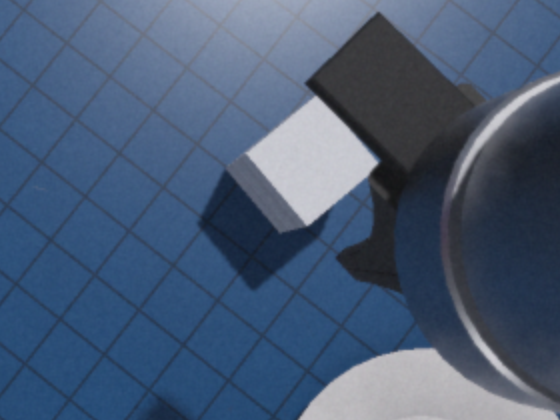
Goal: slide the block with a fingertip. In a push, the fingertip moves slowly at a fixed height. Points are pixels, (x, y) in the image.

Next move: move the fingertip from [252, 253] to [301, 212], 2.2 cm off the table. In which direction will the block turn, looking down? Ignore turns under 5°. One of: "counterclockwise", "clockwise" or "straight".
counterclockwise
